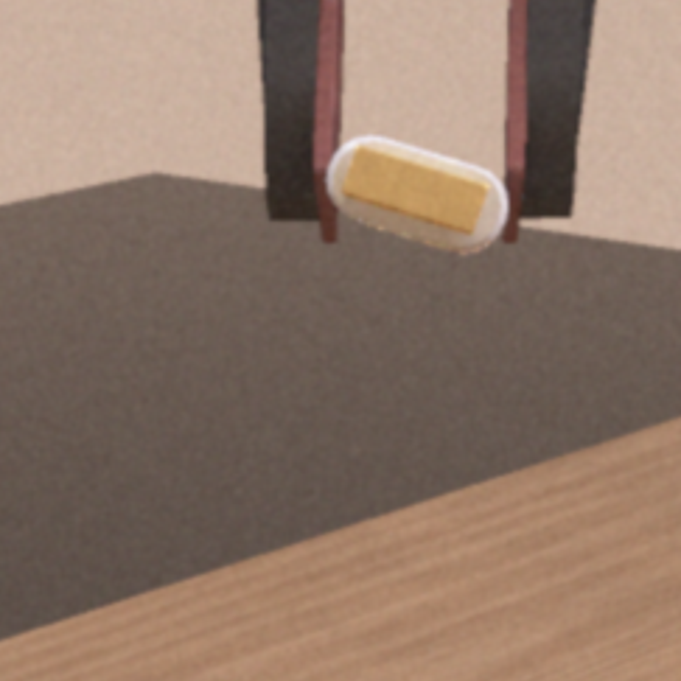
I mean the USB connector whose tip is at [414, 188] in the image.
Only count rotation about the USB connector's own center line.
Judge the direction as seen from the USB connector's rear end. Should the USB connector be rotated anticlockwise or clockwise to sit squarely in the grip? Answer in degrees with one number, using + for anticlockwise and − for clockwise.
-18
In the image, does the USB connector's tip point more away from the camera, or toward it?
Toward
